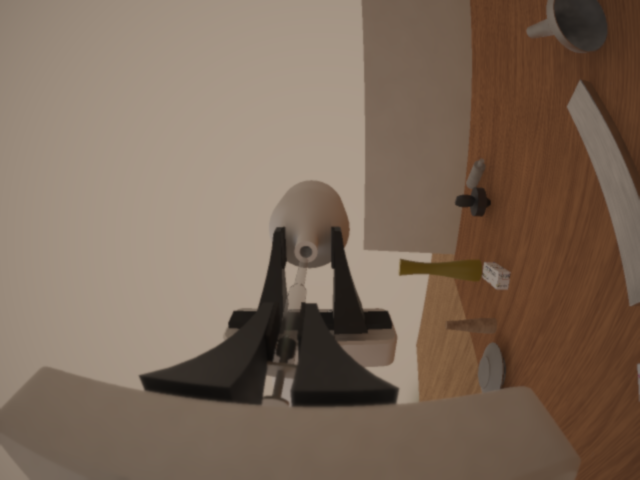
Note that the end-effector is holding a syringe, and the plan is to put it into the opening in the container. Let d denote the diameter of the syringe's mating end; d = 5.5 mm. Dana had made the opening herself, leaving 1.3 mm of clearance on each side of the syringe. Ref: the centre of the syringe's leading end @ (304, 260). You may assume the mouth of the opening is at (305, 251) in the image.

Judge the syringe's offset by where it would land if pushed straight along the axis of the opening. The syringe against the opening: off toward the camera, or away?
toward the camera

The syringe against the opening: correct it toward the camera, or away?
away

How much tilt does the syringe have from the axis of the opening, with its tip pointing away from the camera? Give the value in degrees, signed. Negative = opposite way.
-20

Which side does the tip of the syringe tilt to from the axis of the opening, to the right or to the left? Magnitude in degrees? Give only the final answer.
2° right

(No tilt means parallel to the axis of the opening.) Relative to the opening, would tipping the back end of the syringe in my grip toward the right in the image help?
Yes
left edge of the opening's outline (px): (299, 250)
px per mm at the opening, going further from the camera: 1.5
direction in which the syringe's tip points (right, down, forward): [0.09, -0.59, 0.80]
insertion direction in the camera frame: [0.00, -0.29, 0.96]
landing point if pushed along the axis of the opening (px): (306, 249)
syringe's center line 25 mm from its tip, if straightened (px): (301, 278)
